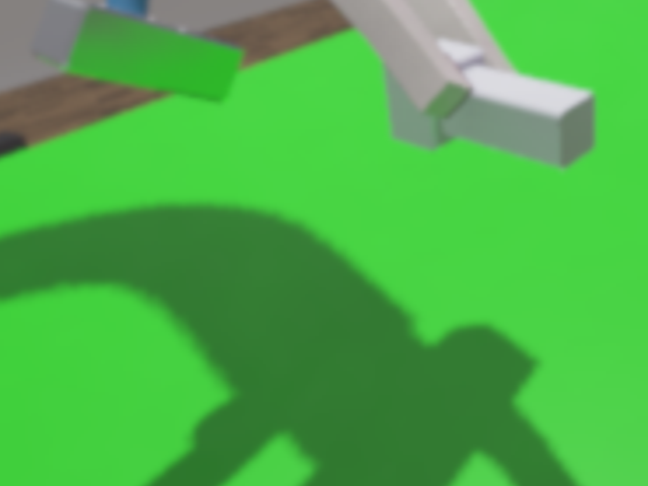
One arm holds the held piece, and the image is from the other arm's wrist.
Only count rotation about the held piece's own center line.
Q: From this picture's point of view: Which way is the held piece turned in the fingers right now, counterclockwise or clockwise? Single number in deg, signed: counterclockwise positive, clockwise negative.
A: +31
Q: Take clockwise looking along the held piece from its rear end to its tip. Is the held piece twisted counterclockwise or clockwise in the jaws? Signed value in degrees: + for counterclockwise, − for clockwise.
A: -31
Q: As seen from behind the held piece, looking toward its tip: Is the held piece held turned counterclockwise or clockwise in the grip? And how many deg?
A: clockwise, 31 degrees
